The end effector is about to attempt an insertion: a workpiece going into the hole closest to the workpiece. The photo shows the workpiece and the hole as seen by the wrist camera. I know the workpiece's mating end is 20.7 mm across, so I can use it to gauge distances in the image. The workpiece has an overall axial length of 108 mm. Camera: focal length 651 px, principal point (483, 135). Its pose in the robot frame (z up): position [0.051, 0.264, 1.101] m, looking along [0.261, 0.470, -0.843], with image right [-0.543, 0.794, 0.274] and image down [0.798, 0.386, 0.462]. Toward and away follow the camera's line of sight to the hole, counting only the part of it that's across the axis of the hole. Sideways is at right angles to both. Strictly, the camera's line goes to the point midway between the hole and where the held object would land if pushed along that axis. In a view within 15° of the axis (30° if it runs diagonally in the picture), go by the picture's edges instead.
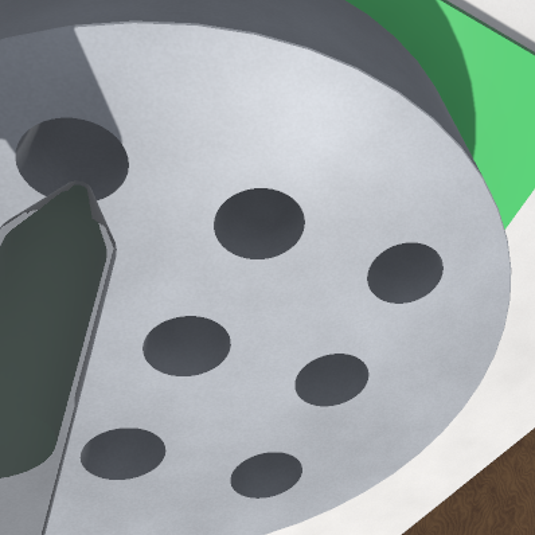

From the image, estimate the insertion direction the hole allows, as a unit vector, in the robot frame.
[0.00, 0.00, -1.00]

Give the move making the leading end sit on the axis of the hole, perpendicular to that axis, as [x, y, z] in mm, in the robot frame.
[-2.2, -3.2, 0.0]

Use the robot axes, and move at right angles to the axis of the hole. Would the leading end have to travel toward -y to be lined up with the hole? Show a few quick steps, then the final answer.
Move to the right ≈ -3.2 mm, along [0.01, 1.00, 0.00]
Move further from the camera ≈ -2.2 mm, along [1.00, -0.01, 0.00]
y: -3.2 × 1.0 + -2.2 × -0.01 = -3.2 mm
So: Yes

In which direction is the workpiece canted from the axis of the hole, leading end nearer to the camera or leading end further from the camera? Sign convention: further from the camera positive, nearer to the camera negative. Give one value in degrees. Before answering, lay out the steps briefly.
If it were straight, the workpiece would be seen about 34° from end-on
It's seen about 40° from end-on
Its back end leans 40 - 34 = 6° further from the camera, so its leading end points nearer to the camera
So: -6

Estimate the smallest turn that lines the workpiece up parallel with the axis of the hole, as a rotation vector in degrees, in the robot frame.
[3, -5, 0]

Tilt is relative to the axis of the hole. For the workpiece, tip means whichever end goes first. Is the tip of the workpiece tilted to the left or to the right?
The tip is tilted to the left.

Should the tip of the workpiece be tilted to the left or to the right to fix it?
The tip should be tilted to the right.

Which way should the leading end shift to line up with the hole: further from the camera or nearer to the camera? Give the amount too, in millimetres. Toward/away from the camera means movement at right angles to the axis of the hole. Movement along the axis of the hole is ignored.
2.2 mm nearer

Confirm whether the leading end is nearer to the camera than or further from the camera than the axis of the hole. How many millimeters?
2.2 mm further

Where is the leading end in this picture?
(78, 190)

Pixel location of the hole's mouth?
(73, 161)

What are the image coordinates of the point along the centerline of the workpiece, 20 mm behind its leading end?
(54, 254)

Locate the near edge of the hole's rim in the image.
(92, 122)

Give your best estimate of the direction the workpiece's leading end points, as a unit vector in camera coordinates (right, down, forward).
[-0.27, -0.56, 0.79]

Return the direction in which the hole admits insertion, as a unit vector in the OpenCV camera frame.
[-0.27, -0.46, 0.84]

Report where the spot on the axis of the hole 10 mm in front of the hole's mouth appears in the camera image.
(61, 185)

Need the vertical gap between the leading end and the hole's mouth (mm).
6.6

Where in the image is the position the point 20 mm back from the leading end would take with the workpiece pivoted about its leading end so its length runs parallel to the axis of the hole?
(51, 246)

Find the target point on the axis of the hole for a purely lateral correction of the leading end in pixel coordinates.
(65, 177)

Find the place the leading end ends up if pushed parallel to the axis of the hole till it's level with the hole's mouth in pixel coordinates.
(85, 174)
